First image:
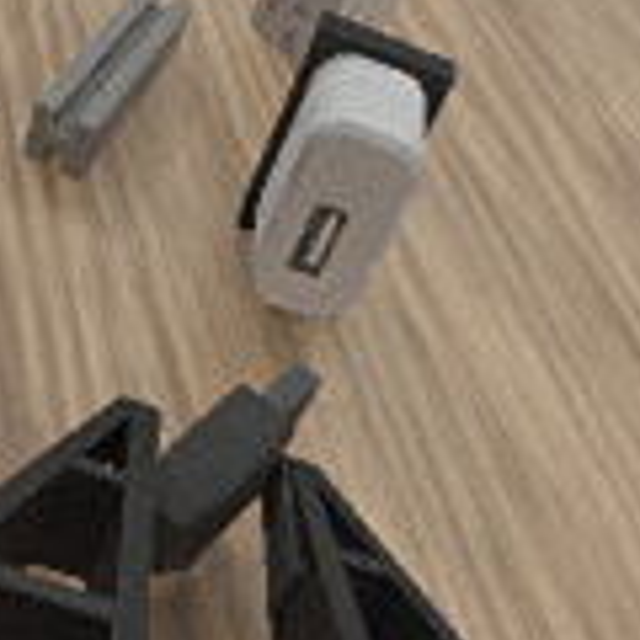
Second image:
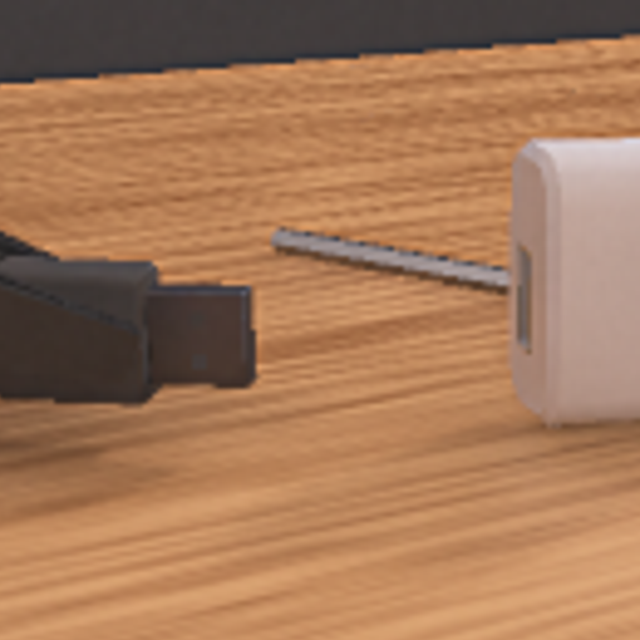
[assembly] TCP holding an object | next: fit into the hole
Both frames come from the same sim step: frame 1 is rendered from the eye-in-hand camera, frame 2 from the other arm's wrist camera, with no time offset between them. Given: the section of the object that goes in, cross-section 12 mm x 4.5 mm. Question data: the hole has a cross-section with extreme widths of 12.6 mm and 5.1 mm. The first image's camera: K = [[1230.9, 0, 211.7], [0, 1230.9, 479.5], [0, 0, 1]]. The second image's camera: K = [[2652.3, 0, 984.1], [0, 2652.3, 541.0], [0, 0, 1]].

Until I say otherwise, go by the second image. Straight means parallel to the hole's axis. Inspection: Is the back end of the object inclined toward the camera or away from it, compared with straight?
The back end is inclined 25° away from the camera.

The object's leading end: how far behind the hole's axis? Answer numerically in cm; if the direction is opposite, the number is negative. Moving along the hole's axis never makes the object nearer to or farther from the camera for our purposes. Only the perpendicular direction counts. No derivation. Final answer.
+0.06

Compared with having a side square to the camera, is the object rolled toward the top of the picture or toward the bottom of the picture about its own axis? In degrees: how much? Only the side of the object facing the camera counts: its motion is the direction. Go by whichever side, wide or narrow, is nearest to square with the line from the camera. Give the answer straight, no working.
16 deg down
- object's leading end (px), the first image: [293, 399]
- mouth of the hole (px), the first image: [317, 241]
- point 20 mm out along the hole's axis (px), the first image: [308, 318]
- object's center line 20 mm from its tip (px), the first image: [217, 472]
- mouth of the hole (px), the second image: [524, 299]
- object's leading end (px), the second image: [250, 337]
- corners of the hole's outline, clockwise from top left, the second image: [519, 246], [531, 255], [530, 352], [518, 342]
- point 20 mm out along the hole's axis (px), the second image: [367, 306]
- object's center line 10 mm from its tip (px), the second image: [168, 334]
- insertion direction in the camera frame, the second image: [0.90, -0.08, 0.42]
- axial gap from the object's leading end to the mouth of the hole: 3.44 cm
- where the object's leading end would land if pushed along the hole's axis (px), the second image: [525, 323]
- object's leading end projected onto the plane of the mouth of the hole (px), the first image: [311, 256]

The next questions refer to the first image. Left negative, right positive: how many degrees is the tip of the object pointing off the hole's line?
25°

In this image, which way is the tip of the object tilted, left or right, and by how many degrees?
Right, 25 degrees
